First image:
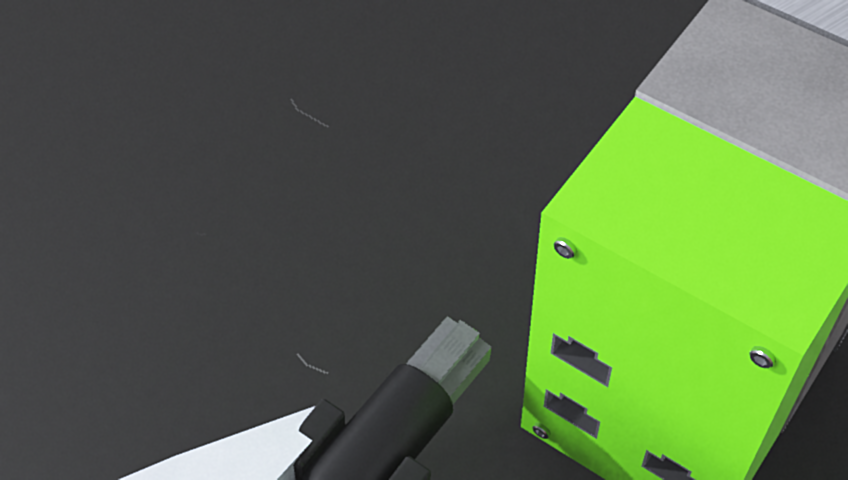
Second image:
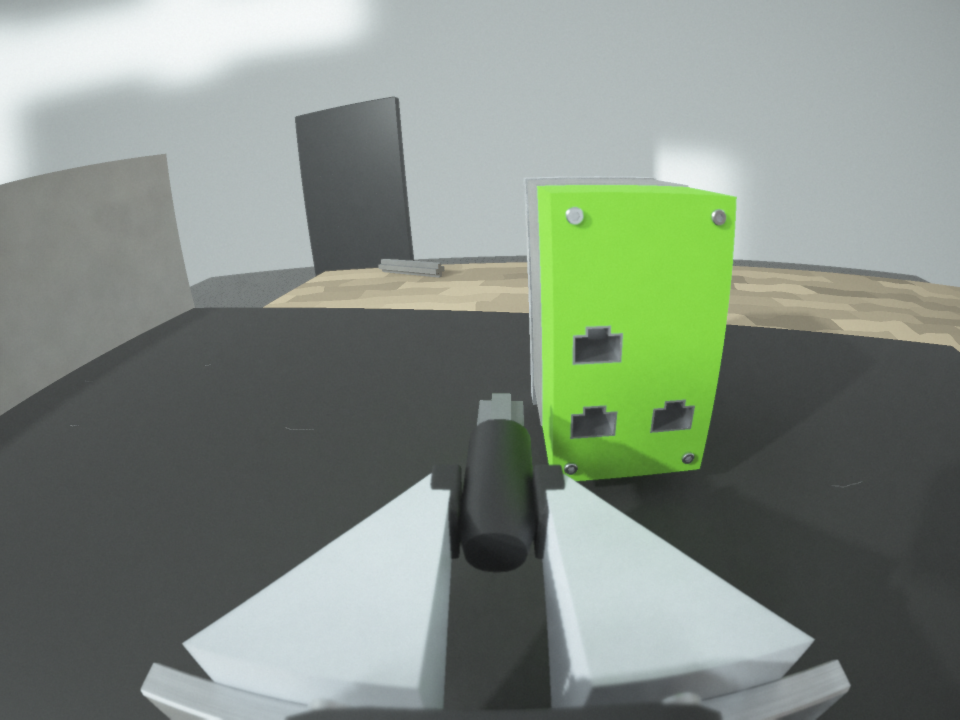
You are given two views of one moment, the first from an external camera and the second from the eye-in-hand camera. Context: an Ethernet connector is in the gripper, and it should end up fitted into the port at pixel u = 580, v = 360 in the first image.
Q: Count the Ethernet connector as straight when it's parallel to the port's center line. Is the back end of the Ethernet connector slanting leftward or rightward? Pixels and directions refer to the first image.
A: It slants leftward.
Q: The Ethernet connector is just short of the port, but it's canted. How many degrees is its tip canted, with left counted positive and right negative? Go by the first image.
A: -1.8°
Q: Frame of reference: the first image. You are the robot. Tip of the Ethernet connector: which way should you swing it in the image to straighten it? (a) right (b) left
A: b
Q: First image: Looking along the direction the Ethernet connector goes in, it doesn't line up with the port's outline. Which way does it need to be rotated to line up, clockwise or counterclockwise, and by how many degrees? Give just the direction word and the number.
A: counterclockwise 3.7
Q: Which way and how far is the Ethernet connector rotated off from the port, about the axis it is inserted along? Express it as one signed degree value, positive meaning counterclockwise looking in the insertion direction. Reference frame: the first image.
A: -3.7°
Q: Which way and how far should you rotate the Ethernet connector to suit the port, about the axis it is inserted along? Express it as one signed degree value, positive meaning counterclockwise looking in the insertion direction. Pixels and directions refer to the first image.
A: +3.7°
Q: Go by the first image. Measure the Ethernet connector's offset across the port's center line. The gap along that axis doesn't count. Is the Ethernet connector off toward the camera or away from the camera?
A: away from the camera
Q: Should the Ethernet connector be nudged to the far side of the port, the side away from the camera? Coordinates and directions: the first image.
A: No
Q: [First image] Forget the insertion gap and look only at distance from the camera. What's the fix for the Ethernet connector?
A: Move it toward the camera.
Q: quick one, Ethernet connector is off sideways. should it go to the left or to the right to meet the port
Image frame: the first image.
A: to the right
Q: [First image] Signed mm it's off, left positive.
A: 20.7 mm
